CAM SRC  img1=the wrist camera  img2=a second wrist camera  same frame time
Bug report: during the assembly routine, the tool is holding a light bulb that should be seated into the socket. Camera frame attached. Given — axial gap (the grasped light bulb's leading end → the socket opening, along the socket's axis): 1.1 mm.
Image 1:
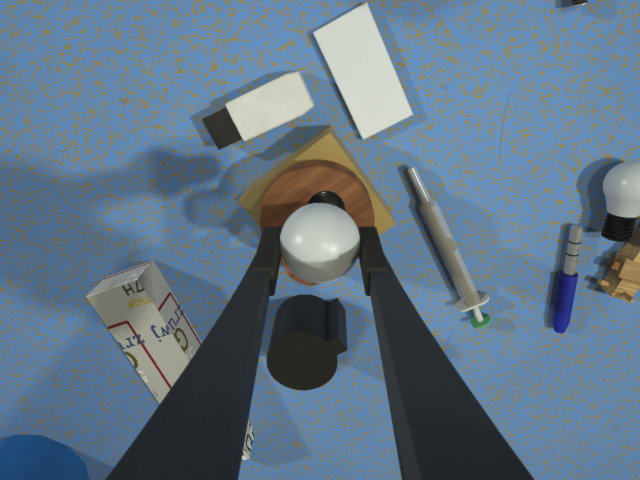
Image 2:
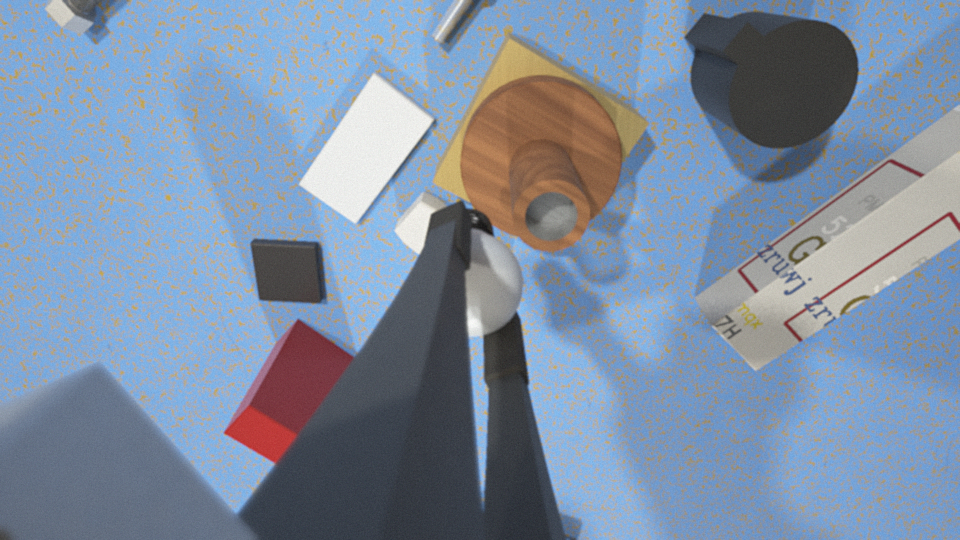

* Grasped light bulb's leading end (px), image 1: (326, 207)
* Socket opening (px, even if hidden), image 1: (310, 261)
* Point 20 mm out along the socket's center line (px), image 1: (307, 286)
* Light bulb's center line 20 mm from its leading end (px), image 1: (322, 230)
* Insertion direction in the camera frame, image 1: [0.02, -0.40, 0.92]
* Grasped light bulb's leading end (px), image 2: (468, 230)
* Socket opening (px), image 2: (551, 216)
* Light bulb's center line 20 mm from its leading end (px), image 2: (470, 264)
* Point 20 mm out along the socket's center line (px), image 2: (558, 248)
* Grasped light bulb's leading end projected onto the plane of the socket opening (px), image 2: (468, 228)
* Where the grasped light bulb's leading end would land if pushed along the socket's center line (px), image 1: (326, 206)
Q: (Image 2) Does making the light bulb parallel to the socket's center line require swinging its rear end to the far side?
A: No
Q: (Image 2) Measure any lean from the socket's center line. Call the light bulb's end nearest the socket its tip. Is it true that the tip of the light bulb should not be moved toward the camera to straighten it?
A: Yes
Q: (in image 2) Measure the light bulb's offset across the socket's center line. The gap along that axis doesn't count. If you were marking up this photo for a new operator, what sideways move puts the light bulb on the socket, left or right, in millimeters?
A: Right, 23.0 mm
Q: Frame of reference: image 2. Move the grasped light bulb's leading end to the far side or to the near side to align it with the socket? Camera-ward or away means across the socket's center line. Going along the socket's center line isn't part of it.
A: Near side
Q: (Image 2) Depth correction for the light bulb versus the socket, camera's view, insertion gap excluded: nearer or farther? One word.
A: nearer
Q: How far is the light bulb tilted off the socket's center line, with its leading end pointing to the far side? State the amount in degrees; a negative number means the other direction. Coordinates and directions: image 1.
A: -3
